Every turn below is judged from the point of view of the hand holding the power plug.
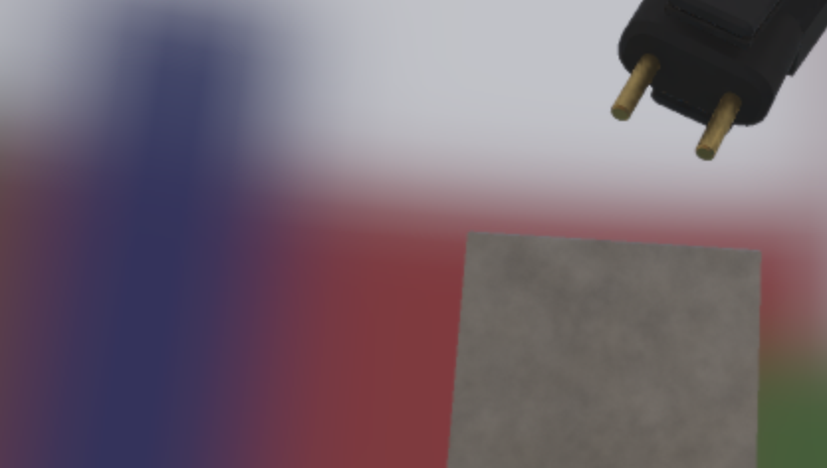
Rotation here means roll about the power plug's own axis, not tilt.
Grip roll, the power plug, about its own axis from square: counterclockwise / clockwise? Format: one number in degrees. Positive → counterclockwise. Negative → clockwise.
7
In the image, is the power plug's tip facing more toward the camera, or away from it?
Toward
